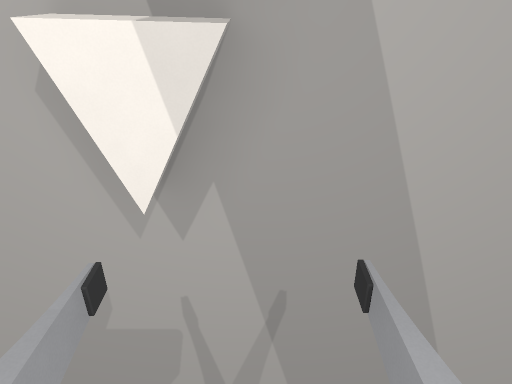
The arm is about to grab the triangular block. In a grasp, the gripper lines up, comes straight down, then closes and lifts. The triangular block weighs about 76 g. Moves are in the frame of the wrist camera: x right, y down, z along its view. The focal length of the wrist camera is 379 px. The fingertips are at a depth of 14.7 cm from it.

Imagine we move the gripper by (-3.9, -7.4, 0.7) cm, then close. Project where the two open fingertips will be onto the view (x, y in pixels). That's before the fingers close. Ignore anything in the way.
(14, 87) and (254, 85)

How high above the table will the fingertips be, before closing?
1.6 cm

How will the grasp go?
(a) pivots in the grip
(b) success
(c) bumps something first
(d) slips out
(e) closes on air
b
